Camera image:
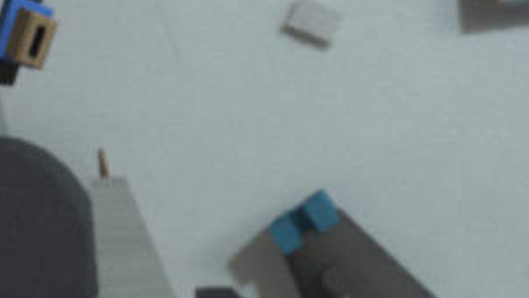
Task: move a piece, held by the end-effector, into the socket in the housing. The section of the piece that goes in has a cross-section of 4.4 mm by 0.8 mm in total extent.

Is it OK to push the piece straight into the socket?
Not yet. Swing the piece's tail end 10° to the right and 7° toward the top of the picture, pivoting on its tip. Twist it 25° clockwise, as seen from its tail end. Shift the piece 10 mm to the left and 20 mm toward the top of the picture. Then slide it straight in.

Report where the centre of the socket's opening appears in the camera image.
(37, 41)

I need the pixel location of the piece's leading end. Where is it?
(101, 160)

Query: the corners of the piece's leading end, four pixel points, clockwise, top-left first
(97, 148), (102, 148), (104, 172), (99, 173)

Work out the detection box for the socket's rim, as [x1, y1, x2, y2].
[29, 26, 44, 57]

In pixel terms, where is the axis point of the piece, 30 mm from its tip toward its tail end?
(121, 253)

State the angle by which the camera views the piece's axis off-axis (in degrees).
24°

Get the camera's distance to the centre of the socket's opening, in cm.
11.0 cm

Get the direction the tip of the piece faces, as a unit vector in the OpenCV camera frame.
[-0.12, -0.39, 0.91]

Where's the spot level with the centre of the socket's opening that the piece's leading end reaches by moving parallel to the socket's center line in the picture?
(100, 160)
